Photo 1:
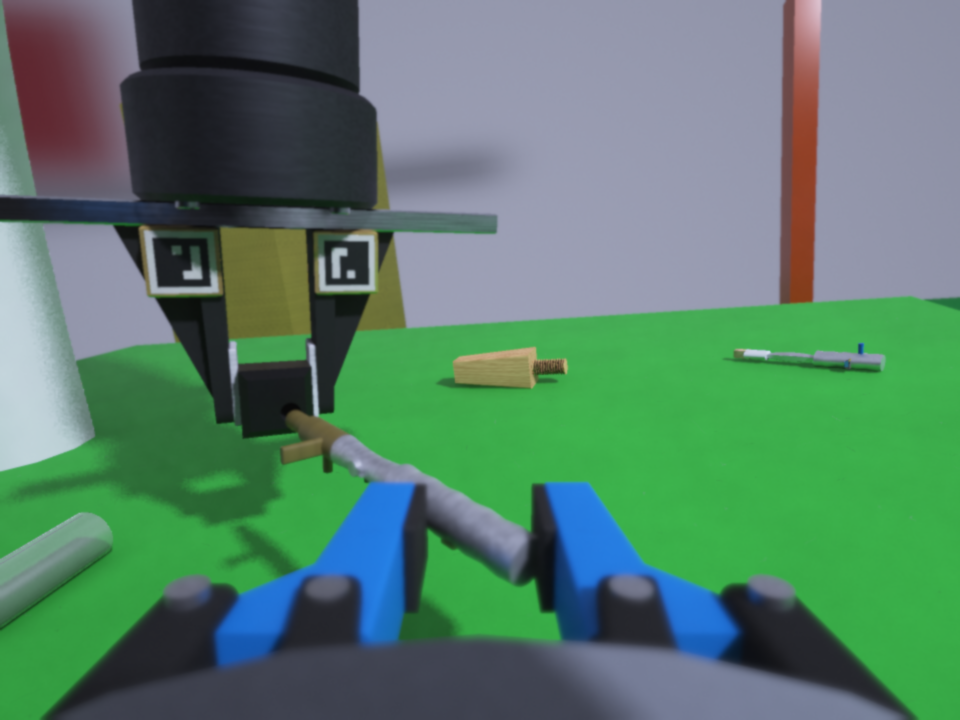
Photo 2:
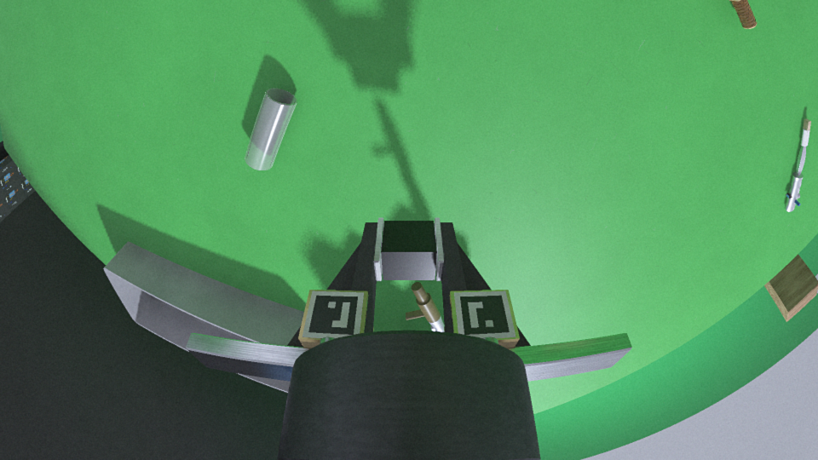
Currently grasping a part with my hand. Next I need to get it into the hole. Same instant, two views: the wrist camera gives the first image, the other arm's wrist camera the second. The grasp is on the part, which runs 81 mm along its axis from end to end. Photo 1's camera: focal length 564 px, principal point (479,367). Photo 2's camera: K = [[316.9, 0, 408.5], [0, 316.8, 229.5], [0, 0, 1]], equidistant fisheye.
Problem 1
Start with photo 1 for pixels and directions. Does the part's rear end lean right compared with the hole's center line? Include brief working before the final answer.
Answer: Leading end at (294,419)
50 mm back along its center line: (409,489)
If it were straight, that would be at (318,488)
The difference has a component of 94.4 px right
At about 5.54 px/mm, that's 94.4 / 5.54 = 17.0 mm
Its rear end leans asin(17.0 / 50) = 20° that way, so its leading end points left
Answer: Yes
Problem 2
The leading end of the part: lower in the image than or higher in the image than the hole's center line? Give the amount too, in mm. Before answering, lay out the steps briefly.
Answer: Leading end at (294,419), hole at (290,412)
Gap along the axis ≈ 12.6 mm
Pushed straight in, it lands at (290,408)
Its miss has a component of 4.0 px up in the image
Scale that way ≈ 3.55 px/mm
Offset = 4.0 / 3.55 = 1.1 mm
Answer: Higher, 1.1 mm
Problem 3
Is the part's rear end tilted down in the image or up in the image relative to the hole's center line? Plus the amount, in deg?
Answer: Down, 5°
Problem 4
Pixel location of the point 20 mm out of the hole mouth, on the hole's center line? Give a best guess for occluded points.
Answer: (297,431)
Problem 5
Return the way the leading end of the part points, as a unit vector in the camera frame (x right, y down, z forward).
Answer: [-0.67, -0.20, 0.71]
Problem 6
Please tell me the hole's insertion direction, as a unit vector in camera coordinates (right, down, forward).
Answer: [-0.38, -0.16, 0.91]
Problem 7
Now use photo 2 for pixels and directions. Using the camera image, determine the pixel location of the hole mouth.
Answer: (416,262)
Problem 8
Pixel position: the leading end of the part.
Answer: (416,286)
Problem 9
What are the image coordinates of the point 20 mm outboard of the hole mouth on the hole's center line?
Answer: (416,295)
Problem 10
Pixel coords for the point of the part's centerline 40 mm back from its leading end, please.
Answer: (441,330)
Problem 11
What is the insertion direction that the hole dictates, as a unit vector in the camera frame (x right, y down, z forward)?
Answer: [0.00, -0.80, -0.60]
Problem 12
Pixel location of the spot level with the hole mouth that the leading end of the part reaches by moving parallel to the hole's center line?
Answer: (416,264)
